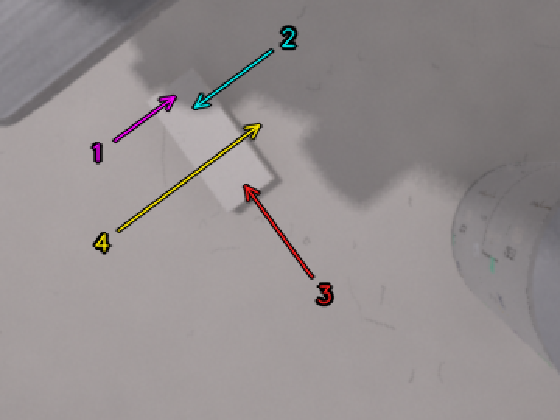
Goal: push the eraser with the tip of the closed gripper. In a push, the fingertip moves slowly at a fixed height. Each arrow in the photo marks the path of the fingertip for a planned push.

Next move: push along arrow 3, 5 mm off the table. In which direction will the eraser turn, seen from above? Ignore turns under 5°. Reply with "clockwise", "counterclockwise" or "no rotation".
no rotation
